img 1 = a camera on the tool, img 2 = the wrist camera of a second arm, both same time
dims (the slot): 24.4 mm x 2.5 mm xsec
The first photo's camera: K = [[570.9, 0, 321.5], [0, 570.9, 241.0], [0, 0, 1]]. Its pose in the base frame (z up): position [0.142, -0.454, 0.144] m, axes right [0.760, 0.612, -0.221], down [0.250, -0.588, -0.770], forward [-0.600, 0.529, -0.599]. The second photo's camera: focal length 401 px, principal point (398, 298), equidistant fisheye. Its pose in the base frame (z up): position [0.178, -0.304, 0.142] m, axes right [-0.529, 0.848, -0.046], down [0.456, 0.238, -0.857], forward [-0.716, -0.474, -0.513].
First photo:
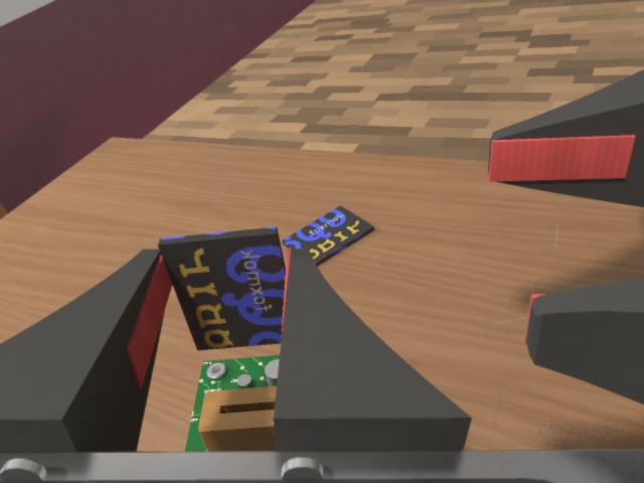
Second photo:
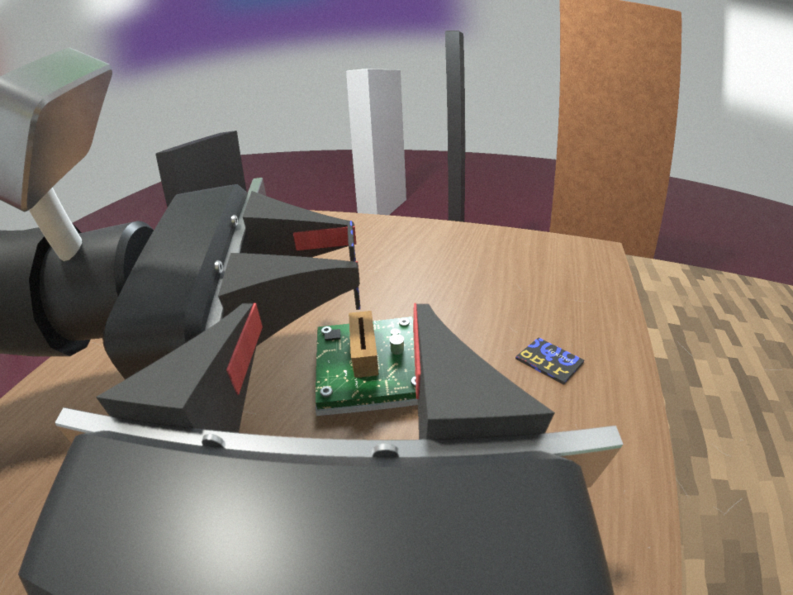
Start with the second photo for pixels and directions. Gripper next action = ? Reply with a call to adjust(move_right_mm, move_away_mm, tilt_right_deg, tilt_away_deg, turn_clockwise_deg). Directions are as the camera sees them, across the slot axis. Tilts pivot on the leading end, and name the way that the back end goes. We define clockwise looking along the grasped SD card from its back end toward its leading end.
adjust(0.1, 0.2, 0, 0, 0)
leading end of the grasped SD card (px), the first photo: (248, 343)
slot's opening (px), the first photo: (266, 406)
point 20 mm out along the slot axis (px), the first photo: (251, 354)
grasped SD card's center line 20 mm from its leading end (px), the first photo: (230, 279)
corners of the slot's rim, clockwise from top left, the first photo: (220, 405), (312, 398), (312, 406), (219, 413)
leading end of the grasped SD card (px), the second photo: (357, 294)
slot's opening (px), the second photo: (361, 332)
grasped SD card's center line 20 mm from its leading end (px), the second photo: (352, 257)
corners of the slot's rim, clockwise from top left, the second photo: (358, 317), (362, 317), (366, 349), (360, 349)
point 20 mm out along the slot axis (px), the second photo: (358, 300)
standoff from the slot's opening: 24 mm
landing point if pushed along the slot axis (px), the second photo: (361, 333)
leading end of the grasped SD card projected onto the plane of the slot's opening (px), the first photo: (266, 406)
